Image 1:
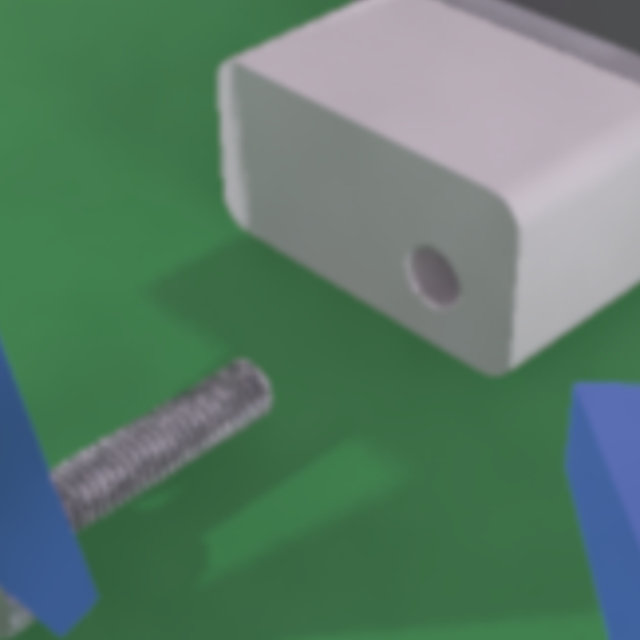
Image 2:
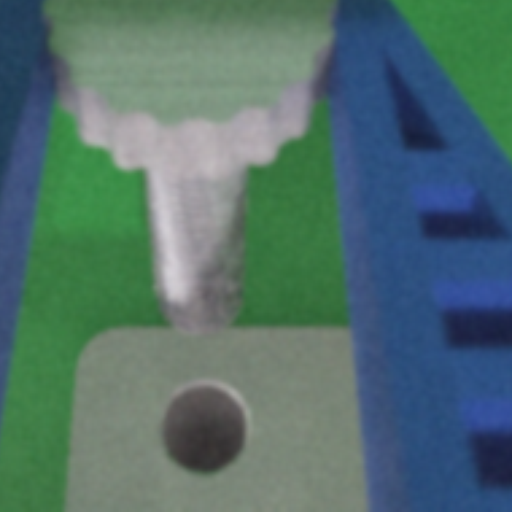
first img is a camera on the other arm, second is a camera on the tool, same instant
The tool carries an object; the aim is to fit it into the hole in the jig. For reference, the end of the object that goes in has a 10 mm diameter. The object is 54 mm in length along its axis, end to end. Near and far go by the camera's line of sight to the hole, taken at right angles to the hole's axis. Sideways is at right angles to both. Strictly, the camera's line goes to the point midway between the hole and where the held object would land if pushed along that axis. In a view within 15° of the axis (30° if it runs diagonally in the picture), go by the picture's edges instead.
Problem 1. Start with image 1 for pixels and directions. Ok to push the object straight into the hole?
Yes. It's lined up and straight, so guide it straight in.
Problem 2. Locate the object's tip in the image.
(252, 385)
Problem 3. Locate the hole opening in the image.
(432, 277)
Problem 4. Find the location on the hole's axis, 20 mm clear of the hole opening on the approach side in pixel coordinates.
(349, 328)
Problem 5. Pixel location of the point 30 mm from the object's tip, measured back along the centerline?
(100, 478)
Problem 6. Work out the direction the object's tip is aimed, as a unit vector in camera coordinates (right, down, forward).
[0.74, -0.40, 0.54]
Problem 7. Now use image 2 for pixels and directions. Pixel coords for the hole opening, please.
(204, 426)
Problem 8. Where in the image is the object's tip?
(200, 294)
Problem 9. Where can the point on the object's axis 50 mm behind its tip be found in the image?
(191, 30)
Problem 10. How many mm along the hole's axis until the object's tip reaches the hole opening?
41.5 mm
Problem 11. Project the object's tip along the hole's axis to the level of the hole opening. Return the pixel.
(204, 429)
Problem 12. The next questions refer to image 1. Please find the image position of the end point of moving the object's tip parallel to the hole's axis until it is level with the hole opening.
(432, 276)
